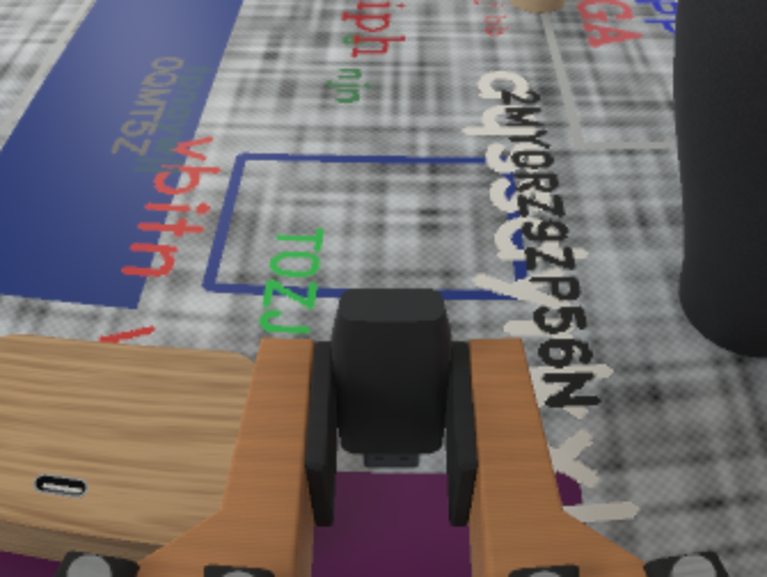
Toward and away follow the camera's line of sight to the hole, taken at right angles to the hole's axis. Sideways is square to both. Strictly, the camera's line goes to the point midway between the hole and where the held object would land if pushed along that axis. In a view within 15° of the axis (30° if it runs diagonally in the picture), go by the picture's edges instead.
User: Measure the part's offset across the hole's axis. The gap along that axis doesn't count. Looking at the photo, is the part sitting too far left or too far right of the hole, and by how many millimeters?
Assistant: Too far right, 49.6 mm
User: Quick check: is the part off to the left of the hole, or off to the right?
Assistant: It's off to the right.
